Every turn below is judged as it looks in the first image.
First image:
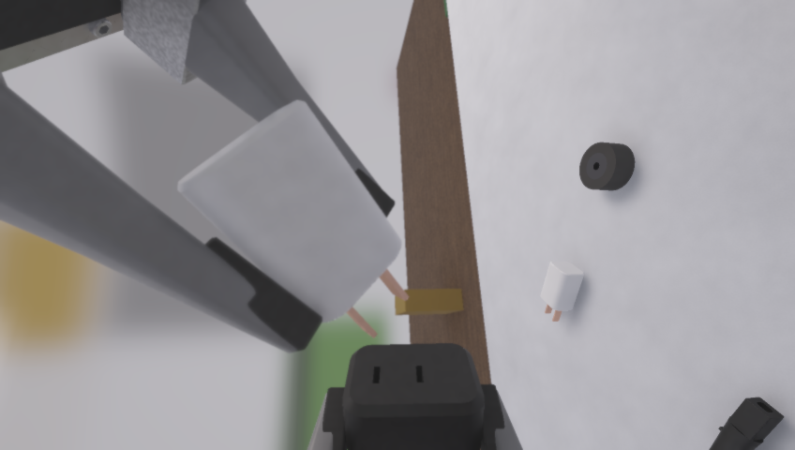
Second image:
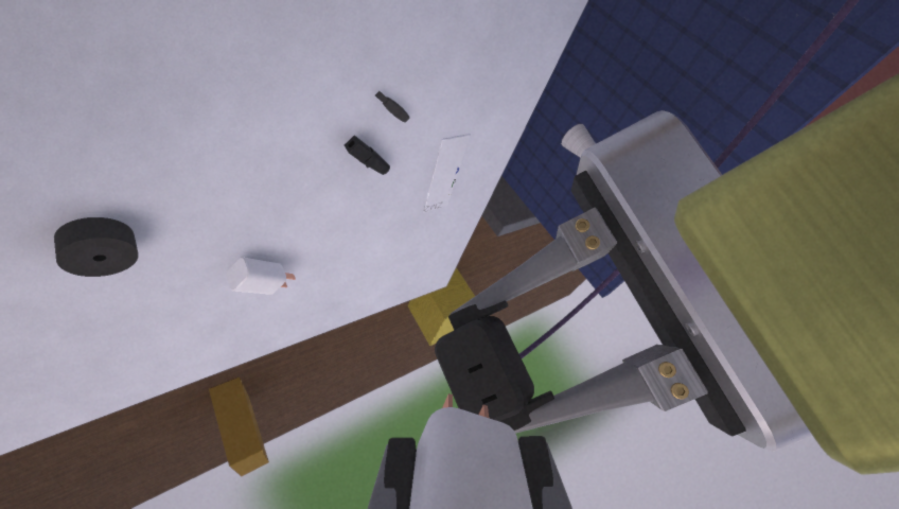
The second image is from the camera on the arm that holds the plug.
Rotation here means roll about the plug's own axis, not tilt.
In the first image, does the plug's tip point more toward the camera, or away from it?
Away
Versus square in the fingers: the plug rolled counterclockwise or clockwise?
Clockwise
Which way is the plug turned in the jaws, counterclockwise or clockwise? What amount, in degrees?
22° clockwise
